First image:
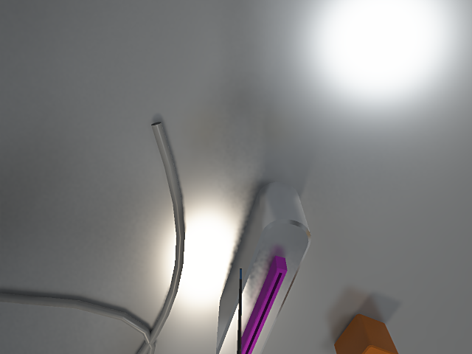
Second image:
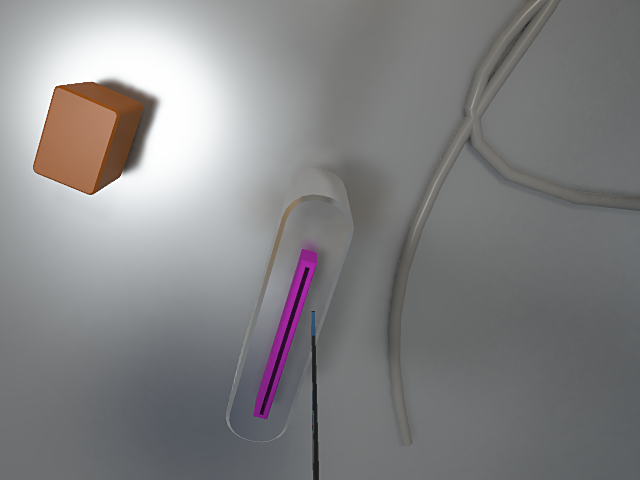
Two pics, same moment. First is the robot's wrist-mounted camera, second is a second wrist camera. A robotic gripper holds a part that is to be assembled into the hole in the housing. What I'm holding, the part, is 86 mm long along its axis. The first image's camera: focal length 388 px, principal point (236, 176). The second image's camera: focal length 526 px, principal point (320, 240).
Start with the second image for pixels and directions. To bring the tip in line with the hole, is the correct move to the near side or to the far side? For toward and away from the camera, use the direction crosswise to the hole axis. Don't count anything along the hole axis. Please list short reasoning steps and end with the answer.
The second image: tip at (313, 381), hole at (283, 344)
The first image: tip at (240, 327), hole at (261, 319)
Let g be the gap along the axis, d the offset away from the second image's camera, and s the offset to the right in the second image
s ≈ 9.7 mm
In the second image it looks 9.7 mm out along the axis: 0.52 g + 0.85 d - 0.05 s = 9.7
In the first image it looks 2.9 mm out along the axis: 0.69 g - 0.71 d - 0.1 s = 2.9
Solving: g = 11.0 mm, d = 5.2 mm
Final answer: Near side
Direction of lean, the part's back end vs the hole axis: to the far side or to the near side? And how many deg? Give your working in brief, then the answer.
If it were straight, the part would be seen about 35° from end-on
It's seen about 47° from end-on
Its back end leans 47 - 35 = 12° to the far side, so its tip points to the near side
Final answer: Far side, 12°
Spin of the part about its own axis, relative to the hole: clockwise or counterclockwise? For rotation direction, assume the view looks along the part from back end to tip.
Counterclockwise
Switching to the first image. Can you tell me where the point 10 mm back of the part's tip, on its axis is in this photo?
(240, 342)
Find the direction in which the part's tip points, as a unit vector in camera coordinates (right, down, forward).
[0.03, -0.20, 0.98]
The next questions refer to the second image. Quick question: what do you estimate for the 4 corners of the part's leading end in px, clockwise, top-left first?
(311, 314), (314, 314), (315, 437), (312, 437)
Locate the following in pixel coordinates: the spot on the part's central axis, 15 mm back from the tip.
(314, 423)
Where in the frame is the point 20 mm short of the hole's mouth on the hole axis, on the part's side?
(279, 383)
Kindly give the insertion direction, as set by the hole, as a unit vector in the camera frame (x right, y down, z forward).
[-0.01, -0.34, 0.94]
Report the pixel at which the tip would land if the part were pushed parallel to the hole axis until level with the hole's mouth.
(313, 360)
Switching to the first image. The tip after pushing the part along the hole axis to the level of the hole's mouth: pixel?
(240, 309)
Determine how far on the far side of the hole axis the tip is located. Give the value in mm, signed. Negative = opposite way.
-6.2
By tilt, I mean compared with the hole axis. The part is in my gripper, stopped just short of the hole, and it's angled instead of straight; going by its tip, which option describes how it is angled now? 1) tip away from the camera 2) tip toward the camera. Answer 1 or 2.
1
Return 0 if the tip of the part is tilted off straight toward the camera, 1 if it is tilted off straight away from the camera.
1
